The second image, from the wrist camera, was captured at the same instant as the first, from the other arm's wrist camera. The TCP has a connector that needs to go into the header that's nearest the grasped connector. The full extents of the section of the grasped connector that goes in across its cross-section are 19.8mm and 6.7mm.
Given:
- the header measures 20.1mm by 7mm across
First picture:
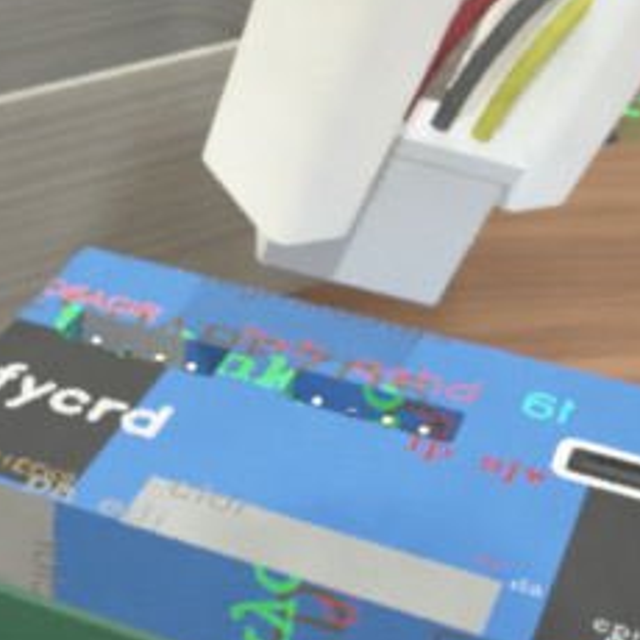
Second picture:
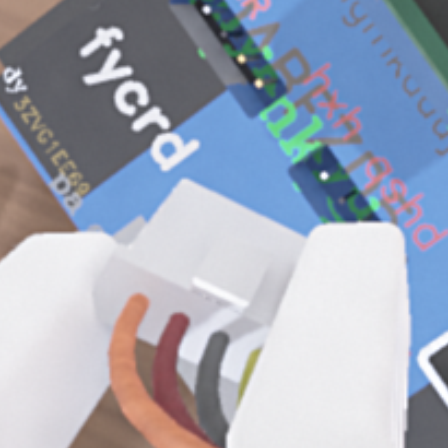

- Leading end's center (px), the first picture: (345, 266)
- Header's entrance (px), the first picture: (371, 404)
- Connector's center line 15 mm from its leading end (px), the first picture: (404, 150)
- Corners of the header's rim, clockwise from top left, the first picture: (297, 367), (467, 412), (451, 444), (277, 396)
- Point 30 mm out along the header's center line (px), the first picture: (416, 161)
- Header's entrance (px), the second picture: (347, 215)
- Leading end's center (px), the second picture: (250, 237)
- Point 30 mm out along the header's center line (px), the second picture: (261, 279)
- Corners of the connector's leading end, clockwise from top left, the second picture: (183, 176), (339, 252), (313, 296), (159, 222)
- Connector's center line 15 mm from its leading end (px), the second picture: (210, 310)
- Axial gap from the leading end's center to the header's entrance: 18.6 mm
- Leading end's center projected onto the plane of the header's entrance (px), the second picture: (304, 204)
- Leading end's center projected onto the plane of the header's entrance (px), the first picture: (321, 411)
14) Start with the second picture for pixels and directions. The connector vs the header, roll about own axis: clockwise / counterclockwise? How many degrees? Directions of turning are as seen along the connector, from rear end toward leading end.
Counterclockwise, 23°
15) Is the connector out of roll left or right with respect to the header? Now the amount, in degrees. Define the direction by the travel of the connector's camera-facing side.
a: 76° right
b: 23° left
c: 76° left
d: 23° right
b
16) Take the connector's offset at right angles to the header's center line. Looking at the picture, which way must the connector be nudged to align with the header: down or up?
Down
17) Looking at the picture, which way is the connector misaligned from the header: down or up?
Up
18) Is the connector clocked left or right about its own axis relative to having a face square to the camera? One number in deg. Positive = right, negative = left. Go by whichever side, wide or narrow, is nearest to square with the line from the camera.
0
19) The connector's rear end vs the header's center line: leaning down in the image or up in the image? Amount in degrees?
Down, 15°
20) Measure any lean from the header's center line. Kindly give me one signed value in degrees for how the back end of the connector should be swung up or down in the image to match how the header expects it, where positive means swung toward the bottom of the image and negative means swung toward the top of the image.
-15°
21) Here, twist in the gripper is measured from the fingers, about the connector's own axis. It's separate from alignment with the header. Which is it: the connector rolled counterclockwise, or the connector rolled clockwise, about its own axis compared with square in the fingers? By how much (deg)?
Clockwise, 32°
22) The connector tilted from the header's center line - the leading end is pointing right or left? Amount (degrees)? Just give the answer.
Left, 7°
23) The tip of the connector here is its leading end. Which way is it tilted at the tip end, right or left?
left
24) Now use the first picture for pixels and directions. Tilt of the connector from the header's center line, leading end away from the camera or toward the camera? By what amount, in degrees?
Away, 6°
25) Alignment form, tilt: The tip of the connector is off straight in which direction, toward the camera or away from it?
The tip is off straight by 6° away from the camera.
